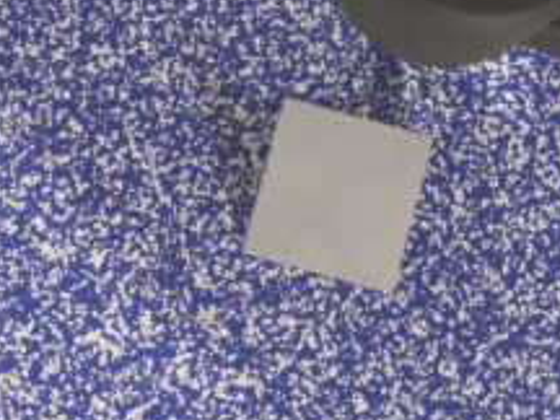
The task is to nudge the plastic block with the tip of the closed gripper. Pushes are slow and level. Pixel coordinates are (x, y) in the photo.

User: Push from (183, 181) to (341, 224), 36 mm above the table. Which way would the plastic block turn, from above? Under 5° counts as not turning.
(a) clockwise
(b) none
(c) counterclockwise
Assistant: c

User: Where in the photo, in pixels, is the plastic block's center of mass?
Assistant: (333, 197)
